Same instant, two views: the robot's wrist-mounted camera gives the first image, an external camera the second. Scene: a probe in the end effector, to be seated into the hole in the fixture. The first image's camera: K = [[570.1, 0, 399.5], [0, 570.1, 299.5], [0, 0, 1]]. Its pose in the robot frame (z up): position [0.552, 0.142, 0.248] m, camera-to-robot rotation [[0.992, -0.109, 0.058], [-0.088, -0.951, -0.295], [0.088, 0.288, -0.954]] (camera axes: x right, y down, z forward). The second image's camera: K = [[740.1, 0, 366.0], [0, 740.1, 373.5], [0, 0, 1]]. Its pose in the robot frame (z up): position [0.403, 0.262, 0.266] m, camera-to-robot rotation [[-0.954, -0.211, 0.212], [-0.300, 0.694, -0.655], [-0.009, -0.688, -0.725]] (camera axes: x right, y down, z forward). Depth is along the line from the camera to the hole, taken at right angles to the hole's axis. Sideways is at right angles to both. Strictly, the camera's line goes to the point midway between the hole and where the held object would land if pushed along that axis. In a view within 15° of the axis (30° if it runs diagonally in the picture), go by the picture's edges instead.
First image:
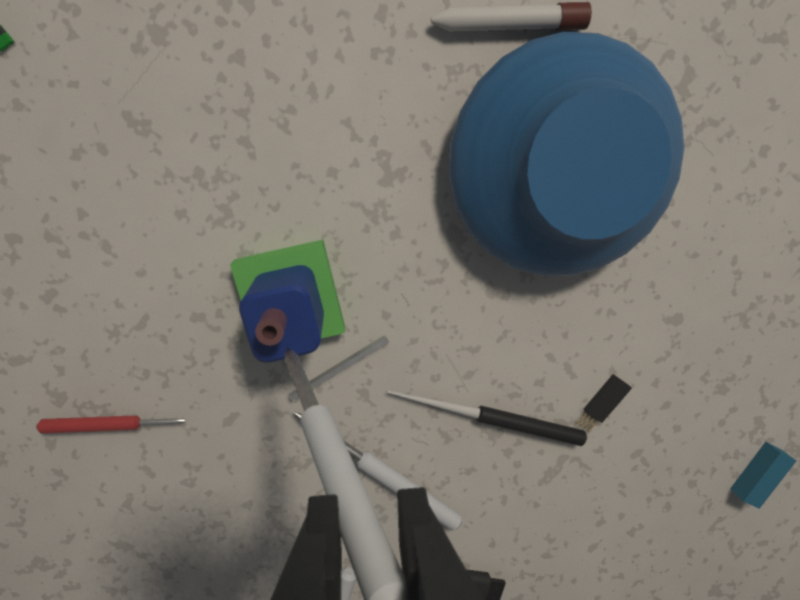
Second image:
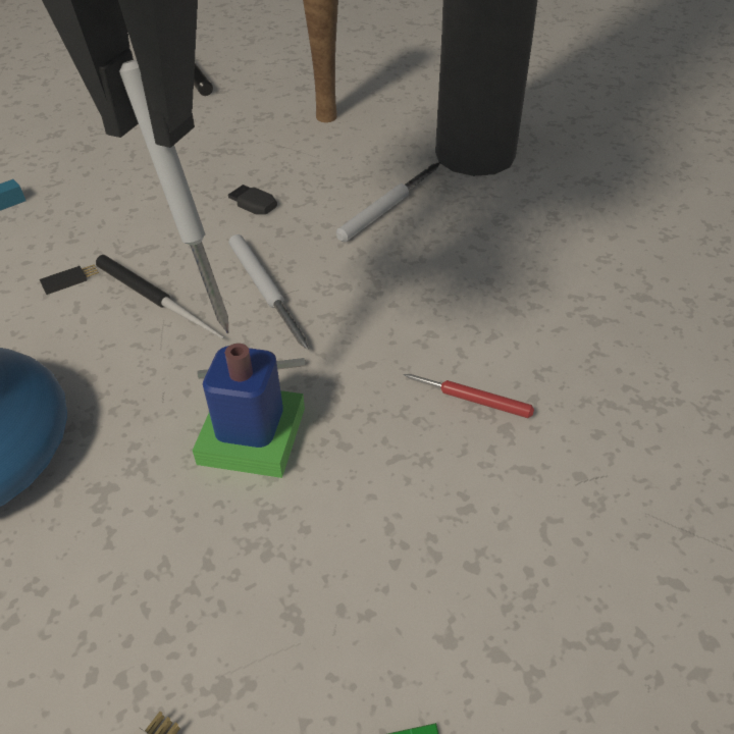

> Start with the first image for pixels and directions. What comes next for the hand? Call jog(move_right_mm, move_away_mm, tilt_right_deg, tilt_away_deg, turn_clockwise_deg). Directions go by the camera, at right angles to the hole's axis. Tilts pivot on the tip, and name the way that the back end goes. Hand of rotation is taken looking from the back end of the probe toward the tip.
jog(-7.6, -2.4, -18, -2, 0)
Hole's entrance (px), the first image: (269, 332)
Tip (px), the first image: (287, 348)
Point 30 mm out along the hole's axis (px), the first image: (256, 366)
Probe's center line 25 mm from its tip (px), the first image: (303, 387)
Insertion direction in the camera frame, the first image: [-0.09, -0.29, 0.95]
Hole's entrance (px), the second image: (237, 351)
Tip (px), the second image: (228, 333)
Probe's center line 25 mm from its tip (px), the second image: (208, 277)
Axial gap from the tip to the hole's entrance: 3.5 mm
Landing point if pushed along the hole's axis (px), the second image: (229, 339)
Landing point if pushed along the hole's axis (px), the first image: (288, 344)

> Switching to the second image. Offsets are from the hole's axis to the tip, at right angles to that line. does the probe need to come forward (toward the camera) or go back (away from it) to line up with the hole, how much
forward, 7.7 mm

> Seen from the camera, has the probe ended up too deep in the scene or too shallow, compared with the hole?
Too deep
